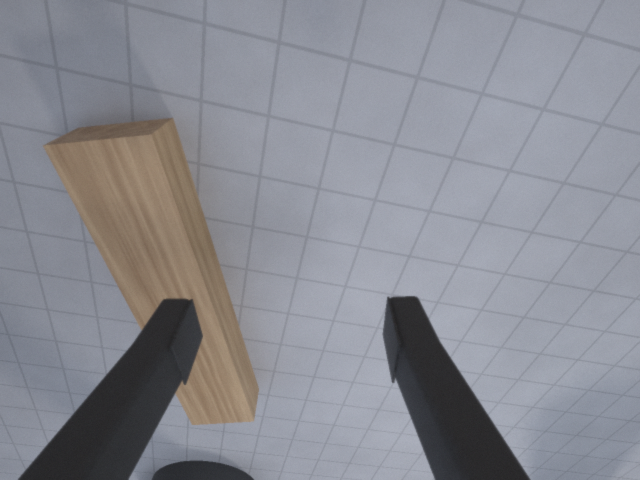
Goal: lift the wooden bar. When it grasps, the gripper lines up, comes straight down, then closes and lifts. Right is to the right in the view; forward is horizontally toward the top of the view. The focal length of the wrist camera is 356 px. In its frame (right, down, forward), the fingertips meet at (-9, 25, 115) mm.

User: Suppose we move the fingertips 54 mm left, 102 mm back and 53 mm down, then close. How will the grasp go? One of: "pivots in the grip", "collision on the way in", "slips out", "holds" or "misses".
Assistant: holds

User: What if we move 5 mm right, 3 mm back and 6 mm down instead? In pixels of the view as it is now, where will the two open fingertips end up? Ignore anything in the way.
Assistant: (220, 312) and (396, 310)

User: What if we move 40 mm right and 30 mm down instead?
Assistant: (320, 261) and (473, 259)
